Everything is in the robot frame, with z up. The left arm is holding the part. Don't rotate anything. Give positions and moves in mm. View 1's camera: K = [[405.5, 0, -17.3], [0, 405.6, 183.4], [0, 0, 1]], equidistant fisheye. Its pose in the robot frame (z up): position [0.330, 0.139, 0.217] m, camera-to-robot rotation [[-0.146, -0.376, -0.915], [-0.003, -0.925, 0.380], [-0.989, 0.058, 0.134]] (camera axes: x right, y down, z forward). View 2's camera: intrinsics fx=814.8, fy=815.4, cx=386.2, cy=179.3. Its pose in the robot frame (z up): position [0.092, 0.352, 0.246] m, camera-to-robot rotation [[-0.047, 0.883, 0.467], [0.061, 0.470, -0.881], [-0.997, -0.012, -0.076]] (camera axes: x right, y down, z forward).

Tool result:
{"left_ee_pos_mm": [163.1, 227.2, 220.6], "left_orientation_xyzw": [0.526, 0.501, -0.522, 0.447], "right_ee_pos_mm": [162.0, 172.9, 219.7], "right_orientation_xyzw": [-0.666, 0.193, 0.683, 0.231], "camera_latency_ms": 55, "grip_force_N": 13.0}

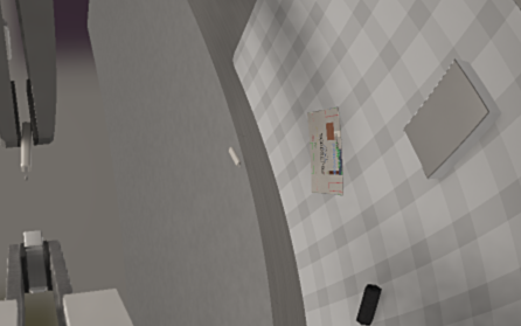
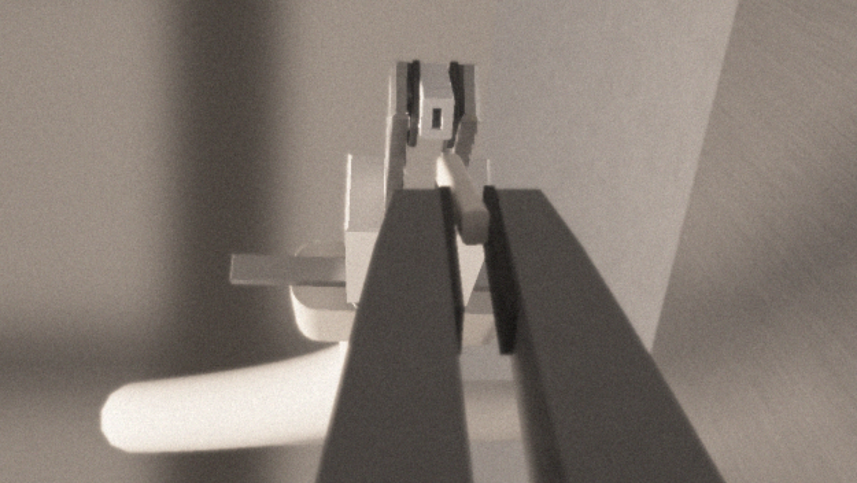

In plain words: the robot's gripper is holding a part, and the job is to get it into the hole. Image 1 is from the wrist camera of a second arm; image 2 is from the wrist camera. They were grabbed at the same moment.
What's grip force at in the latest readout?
13.0 N
